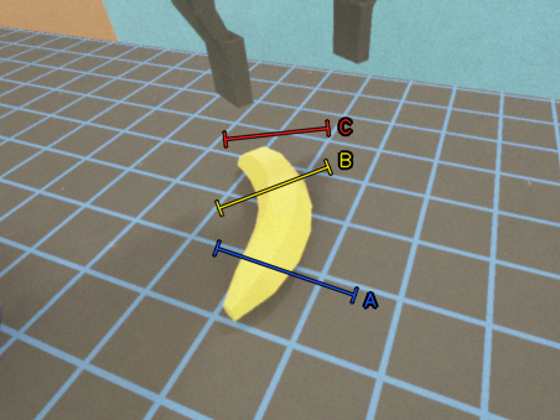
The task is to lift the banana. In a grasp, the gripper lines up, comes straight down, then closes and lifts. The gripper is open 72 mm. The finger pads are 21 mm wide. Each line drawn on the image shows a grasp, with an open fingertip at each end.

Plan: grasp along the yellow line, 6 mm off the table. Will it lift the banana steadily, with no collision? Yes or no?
Yes
